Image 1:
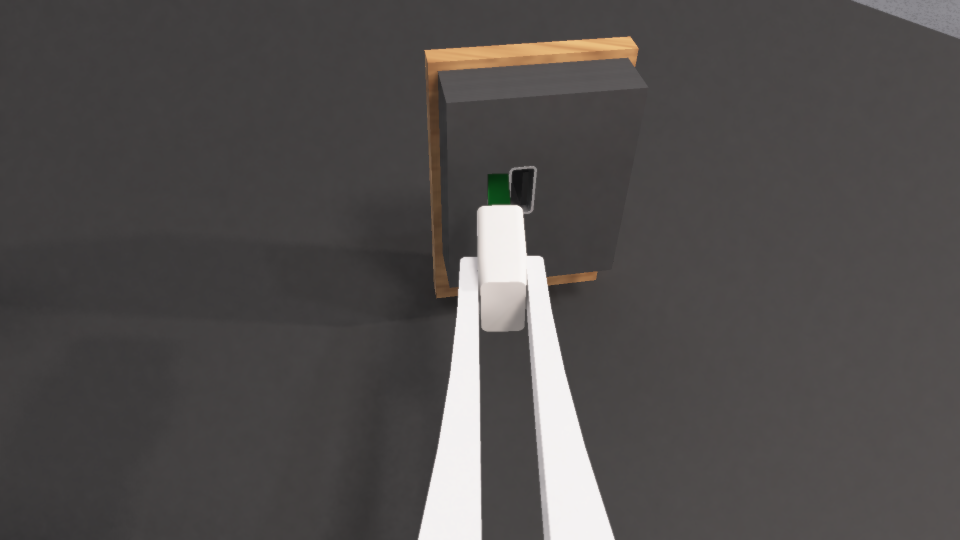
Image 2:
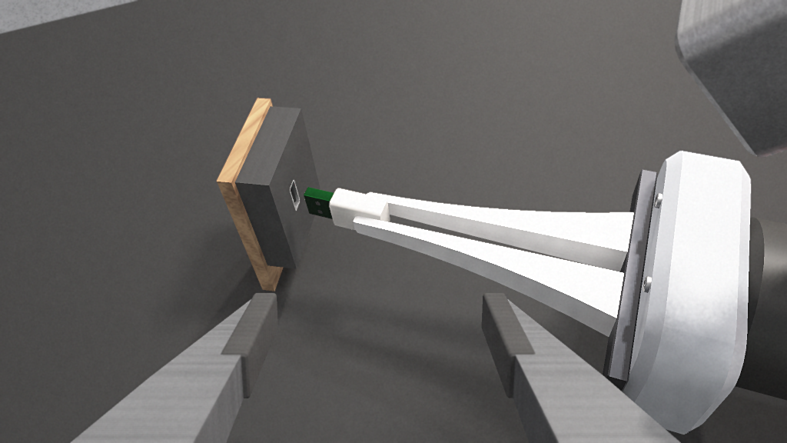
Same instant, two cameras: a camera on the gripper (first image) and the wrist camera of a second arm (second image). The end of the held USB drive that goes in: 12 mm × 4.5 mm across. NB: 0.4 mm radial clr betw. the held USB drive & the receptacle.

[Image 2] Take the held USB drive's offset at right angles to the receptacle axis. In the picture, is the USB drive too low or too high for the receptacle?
It's too low in the picture.
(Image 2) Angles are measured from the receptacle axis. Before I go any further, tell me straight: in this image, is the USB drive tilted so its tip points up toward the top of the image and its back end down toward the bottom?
Yes
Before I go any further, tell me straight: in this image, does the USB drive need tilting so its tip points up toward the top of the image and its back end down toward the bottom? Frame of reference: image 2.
No
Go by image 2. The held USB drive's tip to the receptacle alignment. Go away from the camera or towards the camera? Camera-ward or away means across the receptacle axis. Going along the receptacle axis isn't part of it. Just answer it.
away
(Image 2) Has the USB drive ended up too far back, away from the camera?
No
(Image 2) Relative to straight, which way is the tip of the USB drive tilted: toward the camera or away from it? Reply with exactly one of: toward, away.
away
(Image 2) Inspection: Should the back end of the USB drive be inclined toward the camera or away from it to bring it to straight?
The back end should be inclined 6.2° away from the camera.
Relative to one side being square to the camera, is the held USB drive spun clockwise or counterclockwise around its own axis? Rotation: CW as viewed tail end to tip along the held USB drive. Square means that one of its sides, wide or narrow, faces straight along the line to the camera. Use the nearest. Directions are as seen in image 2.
clockwise
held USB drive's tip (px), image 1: (497, 195)
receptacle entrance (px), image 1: (521, 191)
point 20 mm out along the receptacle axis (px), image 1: (541, 248)
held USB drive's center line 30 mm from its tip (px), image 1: (502, 295)
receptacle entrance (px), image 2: (294, 195)
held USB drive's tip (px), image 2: (308, 200)
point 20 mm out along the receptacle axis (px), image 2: (341, 199)
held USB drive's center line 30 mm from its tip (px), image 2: (378, 216)
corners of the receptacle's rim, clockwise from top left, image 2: (293, 180), (299, 200), (296, 209), (290, 189)
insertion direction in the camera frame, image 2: [-0.98, -0.10, 0.17]
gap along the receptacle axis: 9 mm
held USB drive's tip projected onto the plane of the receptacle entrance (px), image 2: (286, 198)
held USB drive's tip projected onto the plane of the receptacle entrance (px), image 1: (489, 170)
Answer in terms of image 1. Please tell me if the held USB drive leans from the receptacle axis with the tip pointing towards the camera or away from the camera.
away
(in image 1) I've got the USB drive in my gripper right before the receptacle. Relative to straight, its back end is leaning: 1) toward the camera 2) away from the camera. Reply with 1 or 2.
1
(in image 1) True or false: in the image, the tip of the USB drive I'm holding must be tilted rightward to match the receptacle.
False
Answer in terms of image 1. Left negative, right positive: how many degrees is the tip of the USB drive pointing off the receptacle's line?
9.0°
